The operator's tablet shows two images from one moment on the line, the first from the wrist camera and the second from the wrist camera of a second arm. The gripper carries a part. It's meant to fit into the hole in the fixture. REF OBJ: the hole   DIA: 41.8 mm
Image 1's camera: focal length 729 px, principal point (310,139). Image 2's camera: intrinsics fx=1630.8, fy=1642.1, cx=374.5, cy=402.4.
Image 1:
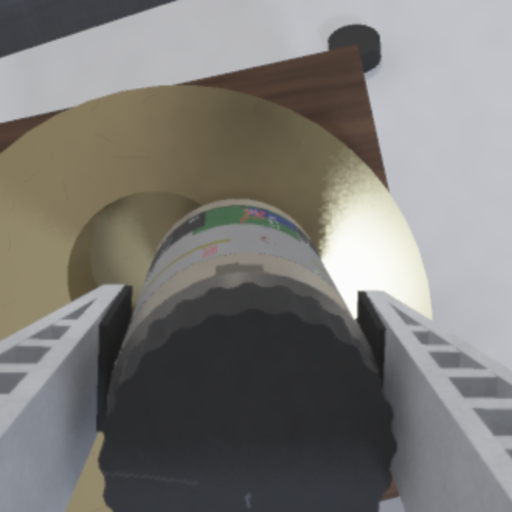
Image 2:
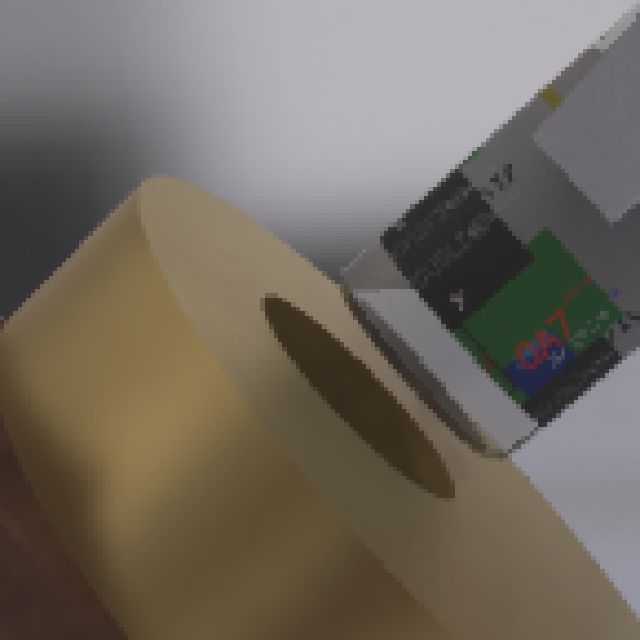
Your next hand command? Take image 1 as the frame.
Tilt the part's tail end 3 degrees left, pivoting on its leading end. Move the part 19.9 mm left. Then push it straight in.
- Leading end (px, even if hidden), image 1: (236,281)
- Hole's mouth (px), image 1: (154,276)
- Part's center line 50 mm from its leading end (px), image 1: (243,363)
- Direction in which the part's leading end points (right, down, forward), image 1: [-0.13, -0.09, 0.99]
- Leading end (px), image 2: (416,372)
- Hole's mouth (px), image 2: (360,396)
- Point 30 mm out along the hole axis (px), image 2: (504,258)
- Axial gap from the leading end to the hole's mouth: 5.5 mm
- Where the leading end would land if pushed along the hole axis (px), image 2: (392,395)
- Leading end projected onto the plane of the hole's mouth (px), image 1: (236,276)
